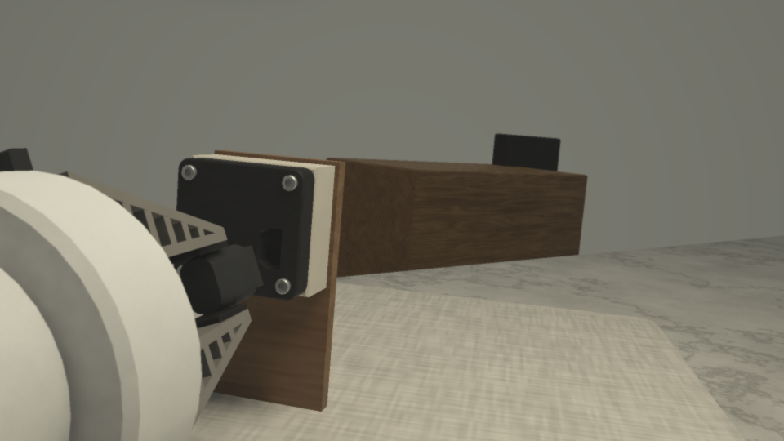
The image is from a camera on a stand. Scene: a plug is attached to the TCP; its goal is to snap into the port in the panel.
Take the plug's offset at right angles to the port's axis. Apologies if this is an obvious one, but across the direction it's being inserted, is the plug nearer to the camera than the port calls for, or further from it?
further

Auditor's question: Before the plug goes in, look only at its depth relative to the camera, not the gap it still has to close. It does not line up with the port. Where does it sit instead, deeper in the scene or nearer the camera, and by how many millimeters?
Deeper in the scene, 3.7 mm

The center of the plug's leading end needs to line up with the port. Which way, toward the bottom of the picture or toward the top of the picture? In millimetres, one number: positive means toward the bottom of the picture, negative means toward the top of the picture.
-4.1

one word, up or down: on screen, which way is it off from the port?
down

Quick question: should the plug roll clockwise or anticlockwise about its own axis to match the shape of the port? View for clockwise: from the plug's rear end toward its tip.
clockwise

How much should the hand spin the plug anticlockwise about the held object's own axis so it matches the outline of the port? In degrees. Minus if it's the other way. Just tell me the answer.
-22
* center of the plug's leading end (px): (247, 267)
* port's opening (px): (269, 248)
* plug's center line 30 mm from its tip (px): (209, 283)
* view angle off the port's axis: 25°
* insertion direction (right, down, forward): [0.26, -0.09, 0.96]
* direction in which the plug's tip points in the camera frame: [0.23, -0.10, 0.97]
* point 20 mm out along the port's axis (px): (246, 255)
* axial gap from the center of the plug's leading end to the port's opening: 15.5 mm
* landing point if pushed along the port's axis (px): (264, 261)
